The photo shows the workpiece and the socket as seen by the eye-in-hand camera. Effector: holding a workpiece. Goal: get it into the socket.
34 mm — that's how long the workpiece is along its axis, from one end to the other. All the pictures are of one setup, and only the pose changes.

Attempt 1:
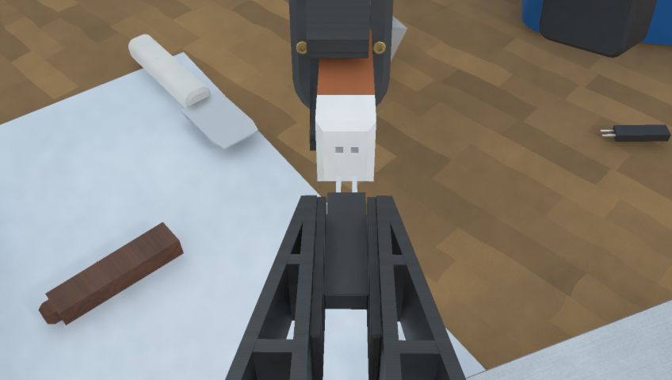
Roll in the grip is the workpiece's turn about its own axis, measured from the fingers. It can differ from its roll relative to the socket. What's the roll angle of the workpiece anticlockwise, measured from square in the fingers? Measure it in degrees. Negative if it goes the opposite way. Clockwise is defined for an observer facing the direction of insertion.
0.0

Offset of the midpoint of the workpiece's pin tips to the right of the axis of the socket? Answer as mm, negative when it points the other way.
0.0

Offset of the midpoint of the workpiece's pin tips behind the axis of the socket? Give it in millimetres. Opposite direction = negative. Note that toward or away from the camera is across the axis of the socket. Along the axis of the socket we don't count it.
0.0

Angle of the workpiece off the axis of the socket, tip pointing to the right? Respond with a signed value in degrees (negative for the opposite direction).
0.0

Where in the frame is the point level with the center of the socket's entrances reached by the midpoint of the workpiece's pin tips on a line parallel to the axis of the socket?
[346, 150]

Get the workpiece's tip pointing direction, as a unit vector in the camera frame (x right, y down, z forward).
[0.02, -0.67, 0.74]

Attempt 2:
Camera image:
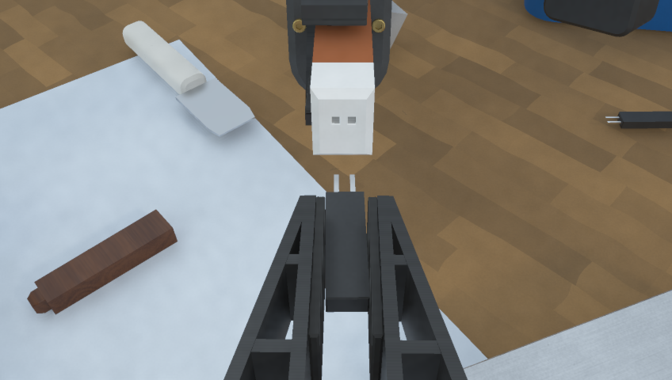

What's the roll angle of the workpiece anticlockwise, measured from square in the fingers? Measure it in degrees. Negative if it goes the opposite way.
0.0

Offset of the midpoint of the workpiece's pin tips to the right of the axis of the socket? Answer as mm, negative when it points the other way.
+0.3

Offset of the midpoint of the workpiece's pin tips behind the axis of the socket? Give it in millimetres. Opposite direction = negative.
+9.3

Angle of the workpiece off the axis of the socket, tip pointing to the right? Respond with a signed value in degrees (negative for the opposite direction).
-1.3

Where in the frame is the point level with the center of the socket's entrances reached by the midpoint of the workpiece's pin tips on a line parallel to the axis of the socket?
[344, 153]

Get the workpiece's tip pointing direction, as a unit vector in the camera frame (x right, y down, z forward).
[-0.01, -0.71, 0.71]

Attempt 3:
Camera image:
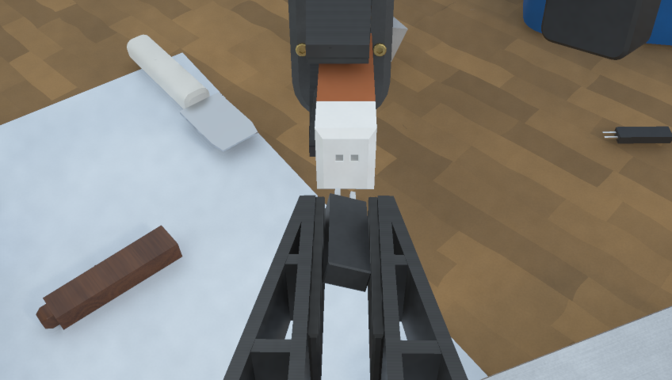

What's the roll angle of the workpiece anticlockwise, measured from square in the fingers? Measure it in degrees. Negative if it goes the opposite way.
-15.0

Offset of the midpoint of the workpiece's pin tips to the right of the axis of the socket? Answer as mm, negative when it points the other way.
-0.4

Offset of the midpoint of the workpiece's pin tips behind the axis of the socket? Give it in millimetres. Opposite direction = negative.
+4.0

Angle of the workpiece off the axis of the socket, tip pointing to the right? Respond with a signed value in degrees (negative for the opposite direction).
-0.8

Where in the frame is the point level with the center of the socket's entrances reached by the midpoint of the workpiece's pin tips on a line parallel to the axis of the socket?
[345, 171]

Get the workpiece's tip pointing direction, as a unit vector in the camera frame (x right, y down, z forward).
[0.00, -0.44, 0.90]

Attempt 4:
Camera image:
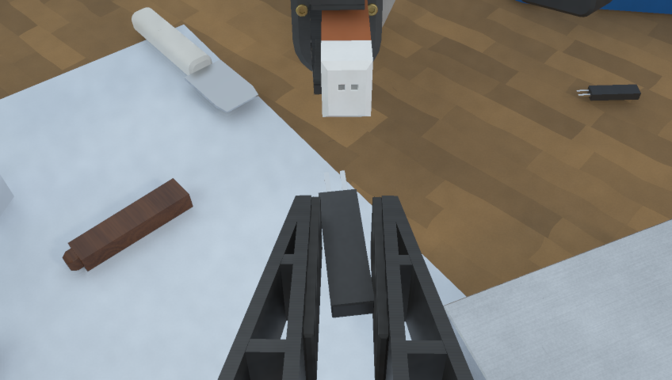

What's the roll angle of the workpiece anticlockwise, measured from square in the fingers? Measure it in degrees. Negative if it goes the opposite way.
+1.2

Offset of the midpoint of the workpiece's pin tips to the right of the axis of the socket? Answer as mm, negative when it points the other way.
-3.8

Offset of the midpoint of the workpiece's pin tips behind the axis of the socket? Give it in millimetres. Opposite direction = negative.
-5.2

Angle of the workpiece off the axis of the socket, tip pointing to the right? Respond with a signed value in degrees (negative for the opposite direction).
-5.4

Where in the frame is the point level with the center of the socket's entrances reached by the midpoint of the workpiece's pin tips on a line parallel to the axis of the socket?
[333, 71]

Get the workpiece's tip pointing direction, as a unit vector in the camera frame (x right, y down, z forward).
[-0.10, -0.76, 0.64]
